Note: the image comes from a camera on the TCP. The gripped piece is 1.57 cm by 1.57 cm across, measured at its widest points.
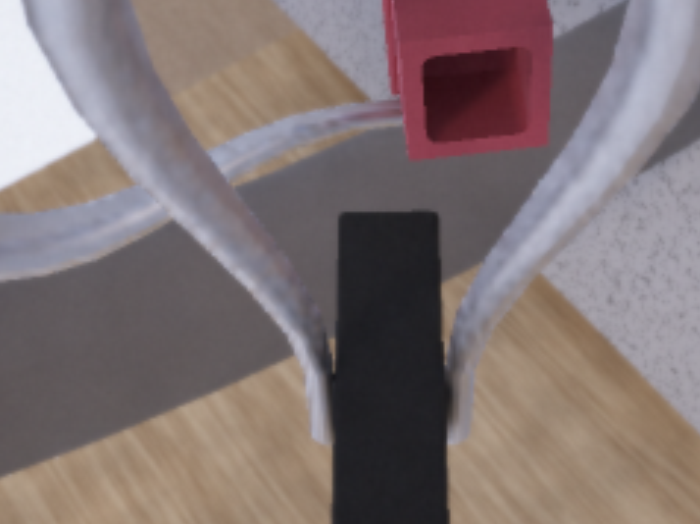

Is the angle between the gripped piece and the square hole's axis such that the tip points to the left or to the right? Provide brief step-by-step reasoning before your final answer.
Tip at (389, 244)
50 mm back along its center line: (390, 512)
If it were straight, that would be at (420, 507)
The difference has a component of 30.8 px to the left
At about 7.19 px/mm, that's 30.8 / 7.19 = 4.3 mm
Its tail end leans asin(4.3 / 50) = 5° that way, so its tip points to the right
=> Right
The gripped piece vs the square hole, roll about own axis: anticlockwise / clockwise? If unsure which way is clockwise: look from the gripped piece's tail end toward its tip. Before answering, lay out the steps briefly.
Across its tip, its midline runs from (343, 244) to (435, 244)
Matched to the square hole, that would run from (343, 246) to (435, 242)
So it's rolled about 3° clockwise
=> Clockwise
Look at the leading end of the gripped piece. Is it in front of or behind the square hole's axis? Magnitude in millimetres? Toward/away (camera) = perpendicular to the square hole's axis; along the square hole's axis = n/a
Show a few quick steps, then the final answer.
Tip at (389, 244), square hole at (477, 96)
Gap along the axis ≈ 23.1 mm
Pushed straight in, it lands at (377, 146)
Its miss has a component of 32.0 px away from the viewer
Scale that way ≈ 4.69 px/mm
Offset = 32.0 / 4.69 = 6.8 mm
=> Behind, 6.8 mm
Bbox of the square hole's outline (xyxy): [421, 45, 532, 144]
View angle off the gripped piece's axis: 47°
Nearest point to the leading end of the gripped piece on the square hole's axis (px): (496, 195)
